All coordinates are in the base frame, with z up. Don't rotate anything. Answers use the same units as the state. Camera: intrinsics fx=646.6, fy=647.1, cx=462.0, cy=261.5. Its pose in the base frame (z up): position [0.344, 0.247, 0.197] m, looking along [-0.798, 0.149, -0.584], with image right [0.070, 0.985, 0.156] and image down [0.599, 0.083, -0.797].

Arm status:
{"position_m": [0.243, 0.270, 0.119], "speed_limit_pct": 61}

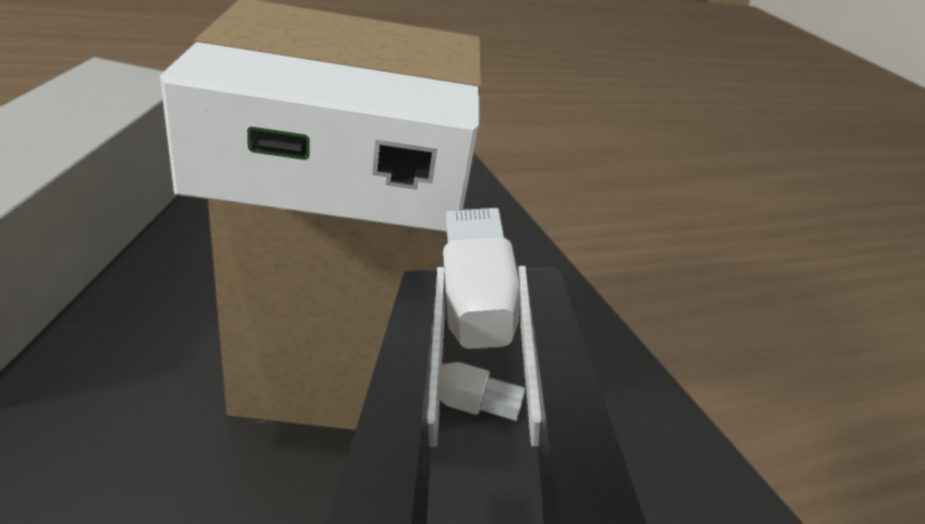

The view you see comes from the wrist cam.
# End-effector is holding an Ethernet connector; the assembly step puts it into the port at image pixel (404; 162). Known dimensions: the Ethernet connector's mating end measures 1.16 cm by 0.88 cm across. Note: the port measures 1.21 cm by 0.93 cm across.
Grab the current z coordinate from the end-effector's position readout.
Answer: 0.119 m
